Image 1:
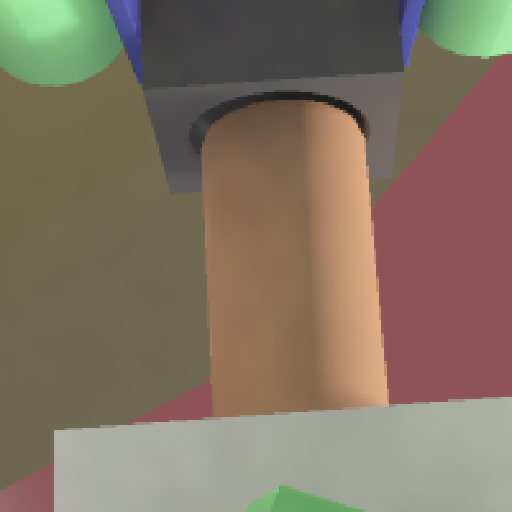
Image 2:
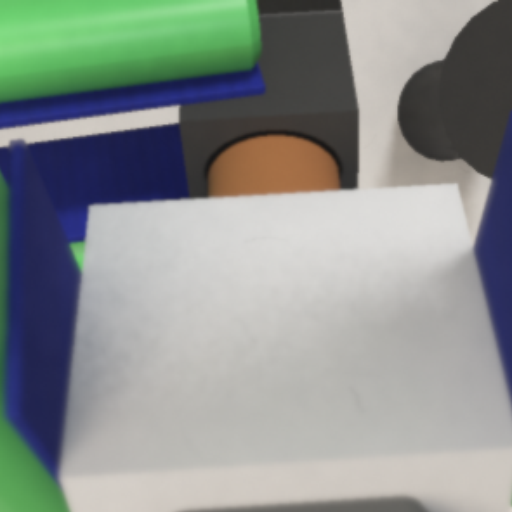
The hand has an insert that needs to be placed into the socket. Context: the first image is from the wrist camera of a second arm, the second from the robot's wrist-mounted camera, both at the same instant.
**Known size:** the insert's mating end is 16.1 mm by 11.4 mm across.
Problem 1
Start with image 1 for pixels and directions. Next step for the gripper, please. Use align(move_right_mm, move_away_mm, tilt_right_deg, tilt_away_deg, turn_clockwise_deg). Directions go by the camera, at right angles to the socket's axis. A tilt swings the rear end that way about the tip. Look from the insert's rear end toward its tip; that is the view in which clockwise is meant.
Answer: align(-0.3, 0.0, 0, 0, 0)

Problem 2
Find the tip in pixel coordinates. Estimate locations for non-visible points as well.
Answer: (282, 140)

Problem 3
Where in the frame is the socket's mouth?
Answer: (277, 138)

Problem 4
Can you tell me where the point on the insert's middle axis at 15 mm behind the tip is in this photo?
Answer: (297, 354)

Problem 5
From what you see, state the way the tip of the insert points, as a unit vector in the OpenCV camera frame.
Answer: [-0.07, -0.91, 0.41]

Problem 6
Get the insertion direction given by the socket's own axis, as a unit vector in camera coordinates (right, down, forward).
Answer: [-0.07, -0.91, 0.41]

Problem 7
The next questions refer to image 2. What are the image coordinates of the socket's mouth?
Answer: (273, 174)

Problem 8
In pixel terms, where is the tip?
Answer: (273, 173)

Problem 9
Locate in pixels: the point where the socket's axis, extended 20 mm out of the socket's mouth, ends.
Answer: (280, 280)

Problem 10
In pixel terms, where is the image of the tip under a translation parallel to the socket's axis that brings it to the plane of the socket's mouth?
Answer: (273, 172)

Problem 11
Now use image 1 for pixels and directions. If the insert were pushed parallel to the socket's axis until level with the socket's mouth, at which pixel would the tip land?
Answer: (282, 137)
